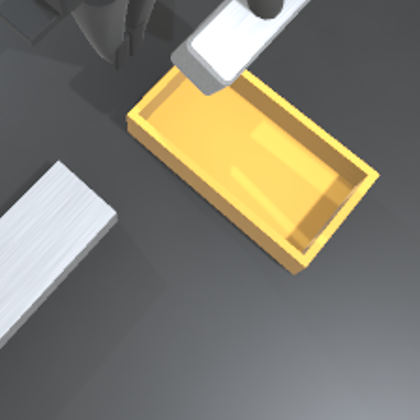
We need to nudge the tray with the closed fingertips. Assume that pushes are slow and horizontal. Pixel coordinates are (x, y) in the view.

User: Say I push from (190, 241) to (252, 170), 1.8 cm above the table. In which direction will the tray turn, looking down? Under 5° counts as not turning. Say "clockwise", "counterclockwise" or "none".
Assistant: counterclockwise
